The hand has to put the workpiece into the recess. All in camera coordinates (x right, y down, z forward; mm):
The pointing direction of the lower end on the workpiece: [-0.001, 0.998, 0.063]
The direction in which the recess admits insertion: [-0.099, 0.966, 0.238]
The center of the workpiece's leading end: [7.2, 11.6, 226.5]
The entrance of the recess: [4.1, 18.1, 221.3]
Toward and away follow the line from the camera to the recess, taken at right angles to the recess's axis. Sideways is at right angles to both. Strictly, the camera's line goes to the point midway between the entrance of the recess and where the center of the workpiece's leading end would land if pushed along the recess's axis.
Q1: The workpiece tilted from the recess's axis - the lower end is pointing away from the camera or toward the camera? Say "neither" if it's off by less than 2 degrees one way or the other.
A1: Toward
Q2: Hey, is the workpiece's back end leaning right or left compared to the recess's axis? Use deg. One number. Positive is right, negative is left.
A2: -6
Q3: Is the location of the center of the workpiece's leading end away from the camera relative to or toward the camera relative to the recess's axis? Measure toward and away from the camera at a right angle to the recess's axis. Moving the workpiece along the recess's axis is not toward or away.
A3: Away
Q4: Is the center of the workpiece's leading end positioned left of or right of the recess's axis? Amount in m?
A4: Right, 0.0022 m
